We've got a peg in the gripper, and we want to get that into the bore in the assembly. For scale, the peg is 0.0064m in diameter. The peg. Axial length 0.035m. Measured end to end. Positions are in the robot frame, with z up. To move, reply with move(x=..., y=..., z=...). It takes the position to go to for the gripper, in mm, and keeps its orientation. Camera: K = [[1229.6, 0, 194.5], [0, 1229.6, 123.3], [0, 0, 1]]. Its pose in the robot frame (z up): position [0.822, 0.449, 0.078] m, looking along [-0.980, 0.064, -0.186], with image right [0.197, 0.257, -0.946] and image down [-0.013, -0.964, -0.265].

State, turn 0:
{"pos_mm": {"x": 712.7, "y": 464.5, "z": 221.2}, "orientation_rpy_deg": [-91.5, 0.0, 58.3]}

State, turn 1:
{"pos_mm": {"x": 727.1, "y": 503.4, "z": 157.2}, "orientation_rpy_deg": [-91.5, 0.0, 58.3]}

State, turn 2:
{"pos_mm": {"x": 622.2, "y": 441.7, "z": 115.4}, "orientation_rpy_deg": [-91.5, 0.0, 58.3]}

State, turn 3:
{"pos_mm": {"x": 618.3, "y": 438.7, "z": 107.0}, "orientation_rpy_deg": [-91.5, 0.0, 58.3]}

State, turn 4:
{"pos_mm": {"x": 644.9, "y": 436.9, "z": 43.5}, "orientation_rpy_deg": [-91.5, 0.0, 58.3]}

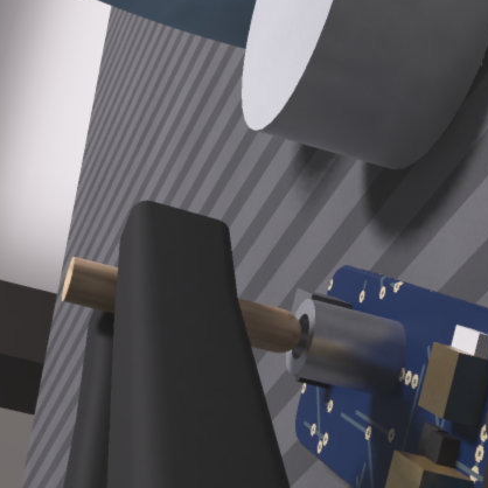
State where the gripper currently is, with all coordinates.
{"x": 644.9, "y": 436.9, "z": 43.5}
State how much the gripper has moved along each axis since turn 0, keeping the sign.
{"x": -67.8, "y": -27.6, "z": -177.7}
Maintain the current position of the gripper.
move(x=644.9, y=436.9, z=43.5)
